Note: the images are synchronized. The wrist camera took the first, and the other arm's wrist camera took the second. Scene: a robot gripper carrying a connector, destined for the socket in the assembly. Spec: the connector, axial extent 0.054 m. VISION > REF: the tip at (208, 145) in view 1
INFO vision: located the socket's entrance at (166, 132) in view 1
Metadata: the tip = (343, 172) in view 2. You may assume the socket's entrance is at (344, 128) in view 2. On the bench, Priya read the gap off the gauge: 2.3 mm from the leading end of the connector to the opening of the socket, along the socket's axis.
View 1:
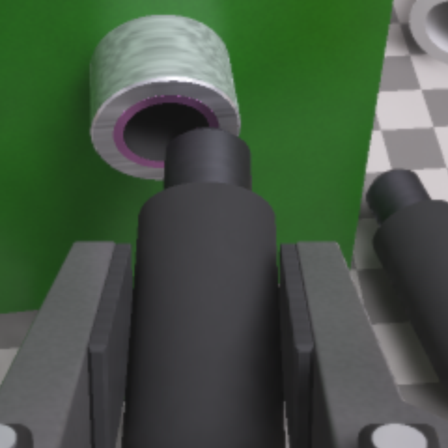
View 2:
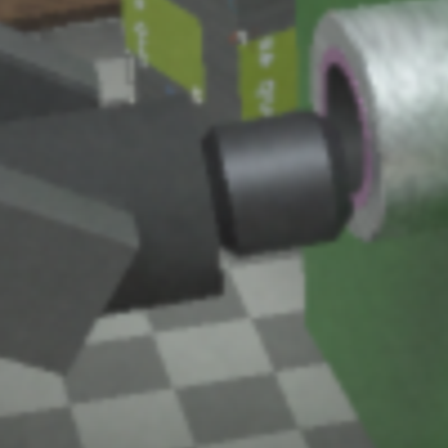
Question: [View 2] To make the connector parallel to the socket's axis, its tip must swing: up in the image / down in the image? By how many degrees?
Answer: 0°

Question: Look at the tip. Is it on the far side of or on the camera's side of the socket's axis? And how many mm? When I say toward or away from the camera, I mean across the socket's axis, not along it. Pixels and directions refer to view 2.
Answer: 5 mm to the camera's side

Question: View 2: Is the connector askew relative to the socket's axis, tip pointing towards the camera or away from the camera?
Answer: towards

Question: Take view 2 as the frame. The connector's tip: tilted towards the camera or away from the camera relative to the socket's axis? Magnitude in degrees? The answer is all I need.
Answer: 8° towards
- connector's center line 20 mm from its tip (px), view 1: (206, 257)
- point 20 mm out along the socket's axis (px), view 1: (177, 236)
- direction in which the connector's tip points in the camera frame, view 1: [0.00, -0.74, 0.67]
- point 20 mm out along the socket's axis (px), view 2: (152, 158)
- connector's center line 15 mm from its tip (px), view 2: (194, 197)
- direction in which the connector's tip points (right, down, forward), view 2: [0.96, -0.19, 0.22]
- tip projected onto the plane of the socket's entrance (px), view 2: (364, 168)
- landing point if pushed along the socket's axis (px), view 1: (206, 134)

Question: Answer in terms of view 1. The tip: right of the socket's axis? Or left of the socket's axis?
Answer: right

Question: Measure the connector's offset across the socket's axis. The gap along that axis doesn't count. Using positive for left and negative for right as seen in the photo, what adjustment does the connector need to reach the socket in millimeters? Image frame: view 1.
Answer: +6 mm
